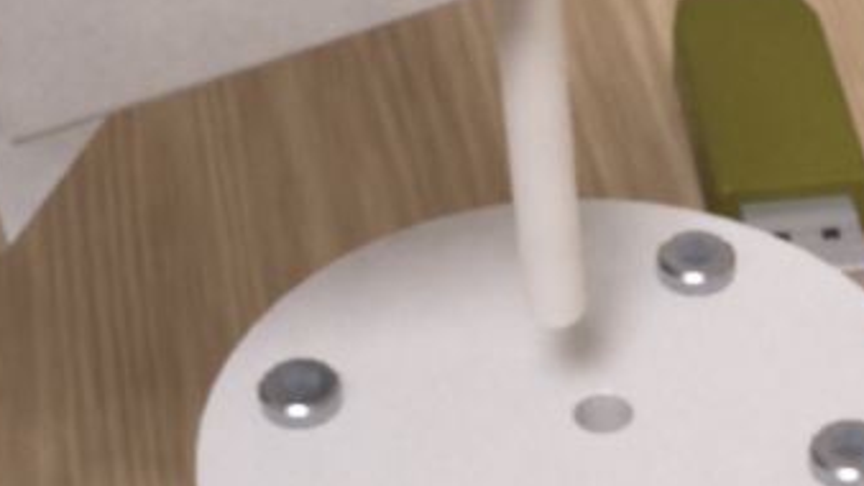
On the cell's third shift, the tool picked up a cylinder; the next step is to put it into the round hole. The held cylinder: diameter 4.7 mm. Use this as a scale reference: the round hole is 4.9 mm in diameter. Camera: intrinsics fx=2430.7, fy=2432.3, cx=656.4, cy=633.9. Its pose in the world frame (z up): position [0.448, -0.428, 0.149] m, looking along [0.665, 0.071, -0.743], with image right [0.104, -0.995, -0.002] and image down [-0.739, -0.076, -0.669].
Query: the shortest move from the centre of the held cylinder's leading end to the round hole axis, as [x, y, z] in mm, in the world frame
[1.5, -3.3, 0.0]
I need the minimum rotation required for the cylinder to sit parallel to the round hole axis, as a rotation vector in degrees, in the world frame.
[1, 5, 0]
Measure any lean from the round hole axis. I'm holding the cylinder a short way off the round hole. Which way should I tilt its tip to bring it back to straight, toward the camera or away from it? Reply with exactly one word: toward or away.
toward
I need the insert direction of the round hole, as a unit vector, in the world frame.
[0.00, 0.00, -1.00]
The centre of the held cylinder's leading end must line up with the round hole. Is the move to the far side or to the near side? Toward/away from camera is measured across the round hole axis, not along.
far side
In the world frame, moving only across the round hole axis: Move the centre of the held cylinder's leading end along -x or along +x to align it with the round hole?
+x
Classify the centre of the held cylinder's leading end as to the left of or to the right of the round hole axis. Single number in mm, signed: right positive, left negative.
-3.5
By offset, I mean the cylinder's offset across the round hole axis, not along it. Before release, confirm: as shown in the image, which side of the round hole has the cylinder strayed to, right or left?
Left
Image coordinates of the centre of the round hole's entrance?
(603, 411)
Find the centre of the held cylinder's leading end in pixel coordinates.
(555, 306)
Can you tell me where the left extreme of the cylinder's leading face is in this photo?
(525, 307)
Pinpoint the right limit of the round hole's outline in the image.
(632, 410)
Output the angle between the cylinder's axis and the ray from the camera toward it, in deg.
45 degrees
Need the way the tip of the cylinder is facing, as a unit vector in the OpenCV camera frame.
[0.03, 0.60, 0.80]
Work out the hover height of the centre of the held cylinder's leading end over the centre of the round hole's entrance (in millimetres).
12.3 mm
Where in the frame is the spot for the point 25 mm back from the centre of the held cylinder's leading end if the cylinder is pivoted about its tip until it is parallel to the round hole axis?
(544, 33)
